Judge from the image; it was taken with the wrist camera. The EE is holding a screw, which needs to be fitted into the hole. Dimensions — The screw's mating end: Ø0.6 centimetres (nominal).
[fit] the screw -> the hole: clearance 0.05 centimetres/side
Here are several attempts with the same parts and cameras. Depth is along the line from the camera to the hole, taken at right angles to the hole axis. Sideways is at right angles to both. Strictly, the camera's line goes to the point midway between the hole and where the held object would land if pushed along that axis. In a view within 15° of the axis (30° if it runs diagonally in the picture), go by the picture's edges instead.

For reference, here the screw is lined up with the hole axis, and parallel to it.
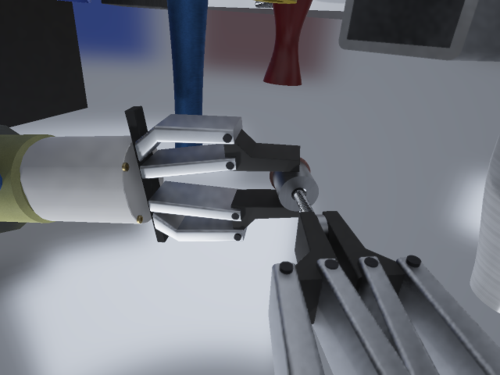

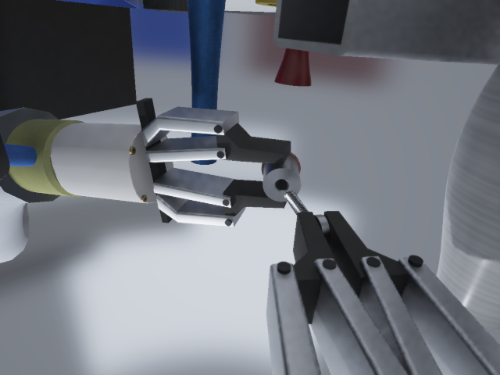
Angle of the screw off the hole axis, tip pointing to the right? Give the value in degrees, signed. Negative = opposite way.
-17
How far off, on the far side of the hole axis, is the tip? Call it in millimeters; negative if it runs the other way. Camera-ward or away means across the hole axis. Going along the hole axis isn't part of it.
-0.9

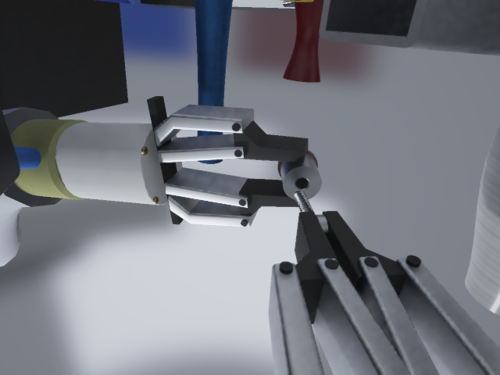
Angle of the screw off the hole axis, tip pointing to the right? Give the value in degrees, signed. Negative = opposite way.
-7
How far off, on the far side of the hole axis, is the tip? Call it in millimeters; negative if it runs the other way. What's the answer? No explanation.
0.6

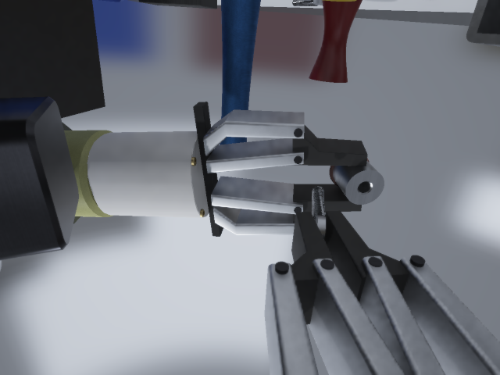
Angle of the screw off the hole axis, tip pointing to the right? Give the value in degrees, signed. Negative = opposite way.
15
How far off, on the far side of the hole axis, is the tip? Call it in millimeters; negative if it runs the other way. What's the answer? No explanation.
-17.5

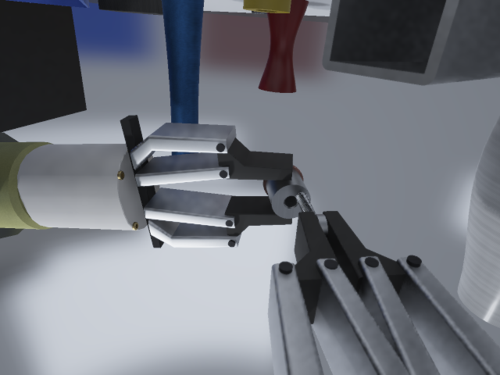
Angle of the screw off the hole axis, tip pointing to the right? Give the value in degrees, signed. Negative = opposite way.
1
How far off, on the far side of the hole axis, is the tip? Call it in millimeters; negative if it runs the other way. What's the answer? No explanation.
-1.7

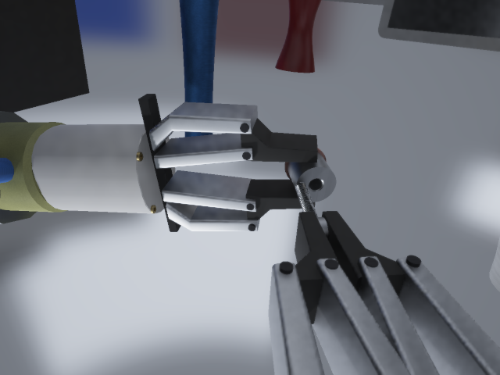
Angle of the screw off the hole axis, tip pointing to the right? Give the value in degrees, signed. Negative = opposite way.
4
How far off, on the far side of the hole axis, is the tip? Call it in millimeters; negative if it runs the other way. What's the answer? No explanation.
-4.0

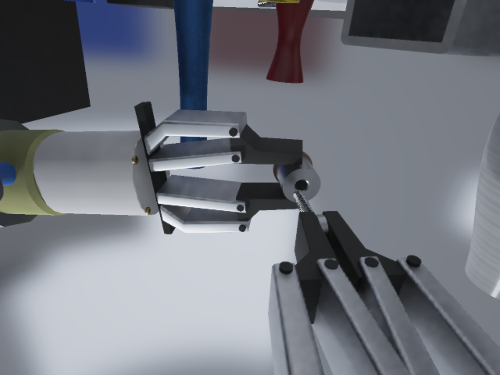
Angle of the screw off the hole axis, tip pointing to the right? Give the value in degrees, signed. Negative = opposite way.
-1

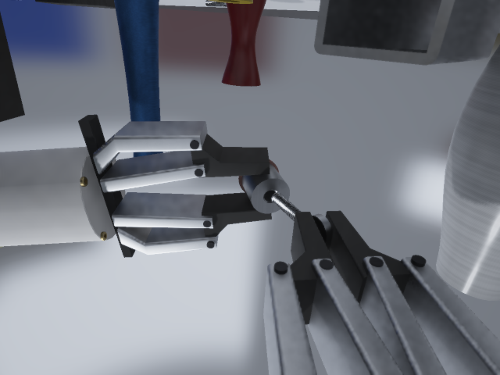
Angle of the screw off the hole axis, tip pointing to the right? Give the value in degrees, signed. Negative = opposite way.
-10
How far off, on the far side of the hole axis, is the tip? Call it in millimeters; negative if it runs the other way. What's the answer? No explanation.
-0.2
